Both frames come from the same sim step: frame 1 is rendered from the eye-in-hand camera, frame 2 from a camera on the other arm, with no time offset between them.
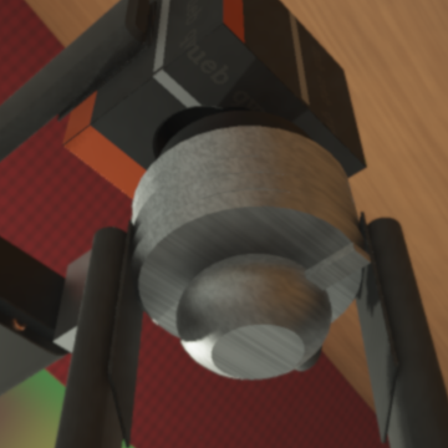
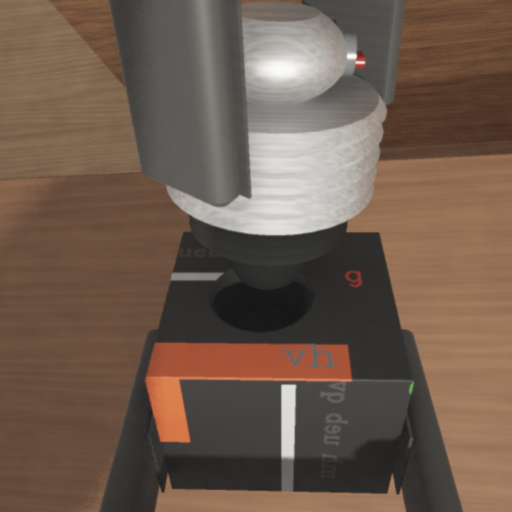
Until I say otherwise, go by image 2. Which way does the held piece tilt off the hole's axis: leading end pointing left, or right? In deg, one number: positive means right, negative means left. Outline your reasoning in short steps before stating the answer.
Leading end at [266, 269]
50 mm back along its center line: [274, 58]
If it were straight, that would be at [261, 61]
The difference has a component of 12.6 px right
At about 5.36 px/mm, that's 12.6 / 5.36 = 2.4 mm
Its back end leans asin(2.4 / 50) = 3° that way, so its leading end points left
Answer: -3

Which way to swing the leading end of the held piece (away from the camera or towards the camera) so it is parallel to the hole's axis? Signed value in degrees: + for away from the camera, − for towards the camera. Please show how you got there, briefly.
If it were straight, the held piece would be seen about 51° from end-on
It's seen about 52° from end-on
Its back end leans 52 - 51 = 1° away from the camera, so its leading end points towards the camera
Answer: 1

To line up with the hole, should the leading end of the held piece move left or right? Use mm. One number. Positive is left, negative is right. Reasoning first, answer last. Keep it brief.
Leading end at [266, 269], hole at [261, 294]
Gap along the axis ≈ 0.5 mm
Pushed straight in, it lands at [266, 271]
Its miss has a component of 5.6 px right
Scale that way ≈ 4.21 px/mm
Offset = 5.6 / 4.21 = 1.3 mm
Answer: 1.3

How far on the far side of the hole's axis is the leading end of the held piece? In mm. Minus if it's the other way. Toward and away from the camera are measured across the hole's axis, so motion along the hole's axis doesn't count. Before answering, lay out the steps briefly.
Image 2: leading end at [266, 269], hole at [261, 294]
Image 1: leading end at [234, 132], hole at [204, 147]
Let g be the gap along the axis, d the offset away from image 2's camera, and s the offset to the right in image 2
s ≈ 1.3 mm
In image 2 it looks 5.9 mm out along the axis: 0.74 g + 0.67 d = 5.9
In image 1 it looks -3.5 mm out along the axis: 0.64 g - 0.55 d + 0.54 s = -3.5
Solving: g = 0.5 mm, d = 8.2 mm
Answer: 8.2

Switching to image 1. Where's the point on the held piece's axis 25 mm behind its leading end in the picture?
[242, 210]

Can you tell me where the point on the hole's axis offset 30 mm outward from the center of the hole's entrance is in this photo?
[201, 242]

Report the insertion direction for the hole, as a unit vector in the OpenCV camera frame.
[0.01, -0.62, 0.78]

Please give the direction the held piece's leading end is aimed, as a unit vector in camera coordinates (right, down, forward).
[-0.04, -0.63, 0.77]

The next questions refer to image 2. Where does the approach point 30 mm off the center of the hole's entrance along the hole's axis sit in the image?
[258, 180]

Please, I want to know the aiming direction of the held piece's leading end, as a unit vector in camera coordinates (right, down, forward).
[-0.03, 0.80, 0.60]

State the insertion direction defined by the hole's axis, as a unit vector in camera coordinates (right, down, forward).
[0.02, 0.78, 0.62]

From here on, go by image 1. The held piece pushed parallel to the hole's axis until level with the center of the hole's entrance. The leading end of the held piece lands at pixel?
[234, 131]

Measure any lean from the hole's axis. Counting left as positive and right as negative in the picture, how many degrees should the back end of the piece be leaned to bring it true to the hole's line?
3°

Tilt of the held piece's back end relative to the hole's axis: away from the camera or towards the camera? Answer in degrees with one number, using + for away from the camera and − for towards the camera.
1

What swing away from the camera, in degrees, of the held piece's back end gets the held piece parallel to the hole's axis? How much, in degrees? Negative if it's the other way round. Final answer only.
-1
